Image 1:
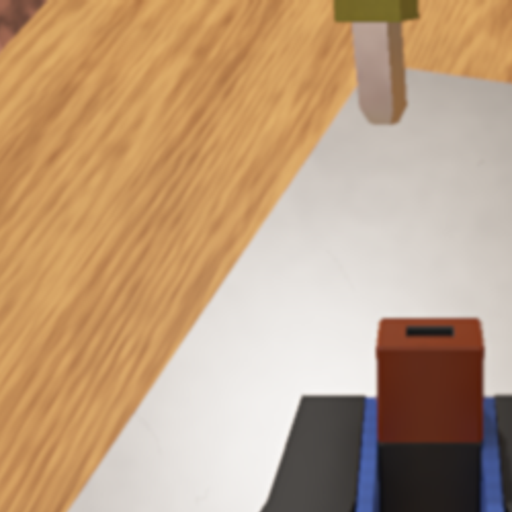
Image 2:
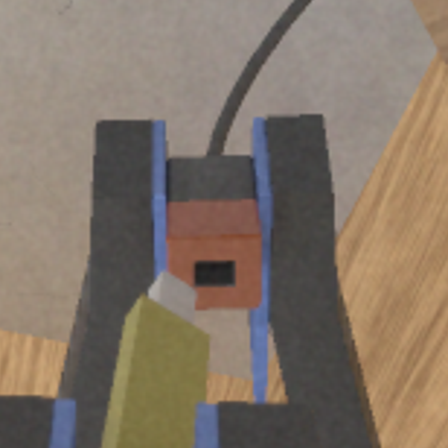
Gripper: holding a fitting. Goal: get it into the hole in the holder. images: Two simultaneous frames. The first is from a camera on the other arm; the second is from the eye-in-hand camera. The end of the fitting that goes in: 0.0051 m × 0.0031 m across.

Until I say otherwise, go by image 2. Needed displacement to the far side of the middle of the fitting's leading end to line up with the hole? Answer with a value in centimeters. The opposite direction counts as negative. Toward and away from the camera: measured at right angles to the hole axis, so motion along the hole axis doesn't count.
0.97
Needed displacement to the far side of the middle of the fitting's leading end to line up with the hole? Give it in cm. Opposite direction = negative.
0.97
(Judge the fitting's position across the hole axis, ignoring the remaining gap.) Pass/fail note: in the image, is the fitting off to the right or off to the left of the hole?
Off to the left
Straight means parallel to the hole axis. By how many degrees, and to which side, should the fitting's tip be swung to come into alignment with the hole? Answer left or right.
3 degrees, left
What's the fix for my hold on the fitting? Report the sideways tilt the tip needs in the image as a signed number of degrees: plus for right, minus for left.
-3°
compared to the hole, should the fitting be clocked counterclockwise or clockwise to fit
counterclockwise
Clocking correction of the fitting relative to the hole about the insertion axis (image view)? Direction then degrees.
CCW 34 deg
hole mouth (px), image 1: [430, 331]
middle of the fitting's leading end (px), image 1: [384, 123]
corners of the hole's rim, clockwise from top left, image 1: [407, 326], [452, 326], [452, 336], [407, 336]
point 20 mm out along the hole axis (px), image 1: [430, 168]
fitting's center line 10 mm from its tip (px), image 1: [377, 36]
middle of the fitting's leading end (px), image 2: [173, 284]
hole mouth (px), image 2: [214, 274]
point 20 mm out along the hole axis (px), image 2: [217, 339]
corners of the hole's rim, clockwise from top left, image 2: [194, 262], [234, 261], [234, 285], [194, 286]
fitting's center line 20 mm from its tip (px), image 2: [163, 359]
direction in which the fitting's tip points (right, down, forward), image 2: [0.07, -0.60, 0.80]
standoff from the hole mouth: 2.35 cm
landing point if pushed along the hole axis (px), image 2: [173, 210]
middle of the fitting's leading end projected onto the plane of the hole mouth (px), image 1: [387, 306]
